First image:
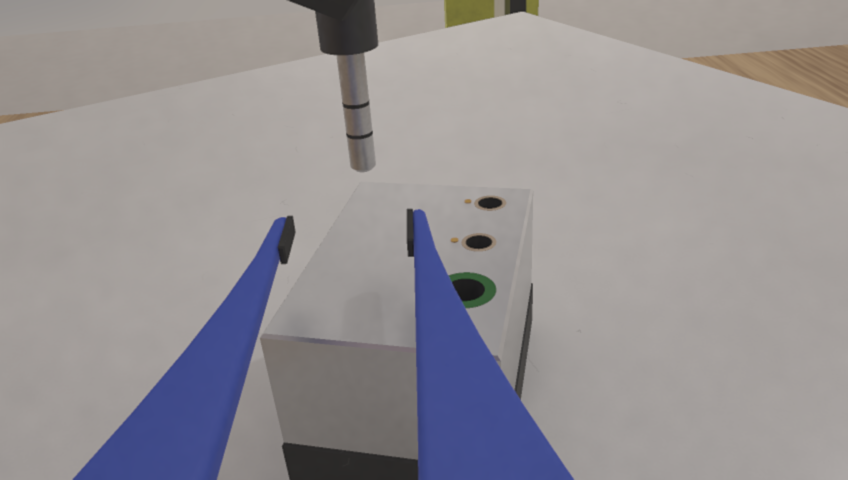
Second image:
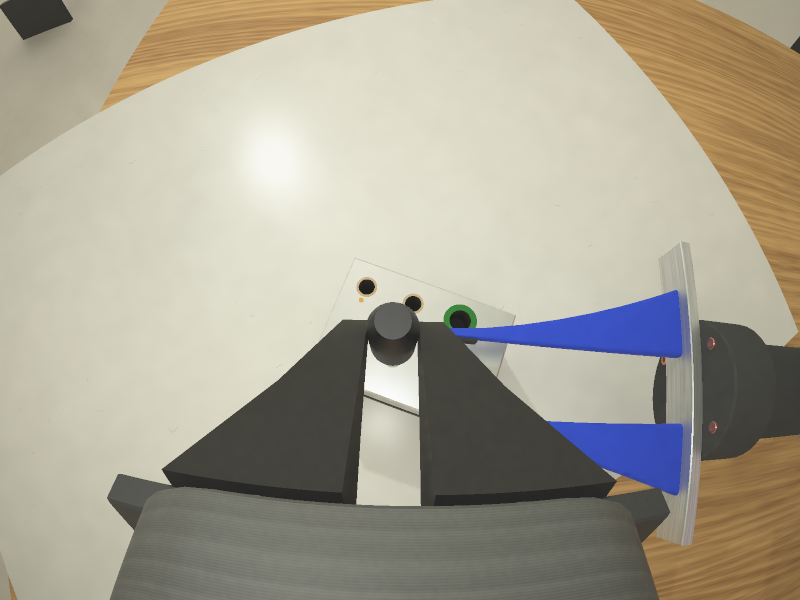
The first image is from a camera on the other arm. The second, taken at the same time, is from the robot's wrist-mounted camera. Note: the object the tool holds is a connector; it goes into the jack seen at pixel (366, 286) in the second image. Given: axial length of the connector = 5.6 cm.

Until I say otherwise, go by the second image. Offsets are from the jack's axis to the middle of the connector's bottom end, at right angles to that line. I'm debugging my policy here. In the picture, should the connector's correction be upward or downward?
Upward
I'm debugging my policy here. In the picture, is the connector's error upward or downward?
Downward
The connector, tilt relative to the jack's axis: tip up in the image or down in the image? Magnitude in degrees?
0 deg
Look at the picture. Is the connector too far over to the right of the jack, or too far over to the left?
right
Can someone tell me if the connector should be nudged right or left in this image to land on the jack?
It should be nudged left.
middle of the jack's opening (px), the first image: (490,203)
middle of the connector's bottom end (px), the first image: (363,168)
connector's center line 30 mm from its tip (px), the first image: (349,46)
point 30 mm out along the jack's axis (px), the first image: (488,99)
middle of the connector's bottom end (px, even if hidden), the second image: (392,359)
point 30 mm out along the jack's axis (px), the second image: (361,259)
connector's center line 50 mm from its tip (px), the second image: (392,327)
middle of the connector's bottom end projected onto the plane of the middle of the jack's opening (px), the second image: (392,366)
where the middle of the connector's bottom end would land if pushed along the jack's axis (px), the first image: (371,238)
